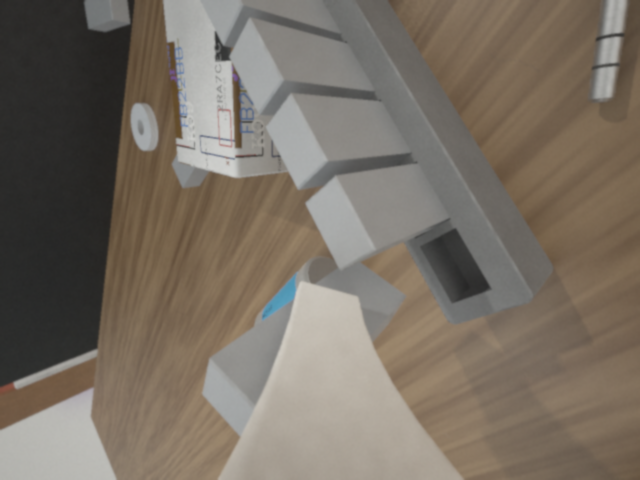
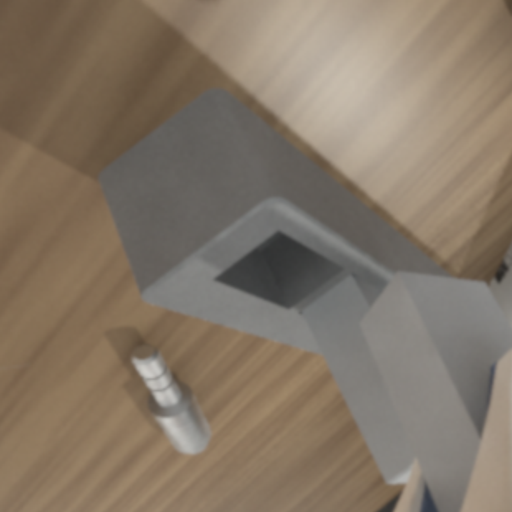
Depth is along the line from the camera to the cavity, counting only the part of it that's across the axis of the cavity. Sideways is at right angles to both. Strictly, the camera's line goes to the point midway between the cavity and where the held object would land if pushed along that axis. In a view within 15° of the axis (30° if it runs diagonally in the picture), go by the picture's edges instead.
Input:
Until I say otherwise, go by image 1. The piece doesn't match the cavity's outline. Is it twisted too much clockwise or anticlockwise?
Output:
anticlockwise

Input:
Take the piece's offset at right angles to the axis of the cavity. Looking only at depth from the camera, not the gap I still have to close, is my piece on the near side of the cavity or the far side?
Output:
It's on the far side.

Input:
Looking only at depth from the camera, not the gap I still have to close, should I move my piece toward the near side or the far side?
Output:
Toward the near side.

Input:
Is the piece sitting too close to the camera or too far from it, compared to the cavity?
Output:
Too far

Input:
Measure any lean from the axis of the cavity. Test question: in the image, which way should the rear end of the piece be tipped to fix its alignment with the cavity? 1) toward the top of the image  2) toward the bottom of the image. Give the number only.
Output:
1

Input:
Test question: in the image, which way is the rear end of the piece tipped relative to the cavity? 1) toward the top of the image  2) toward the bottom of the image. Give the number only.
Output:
2
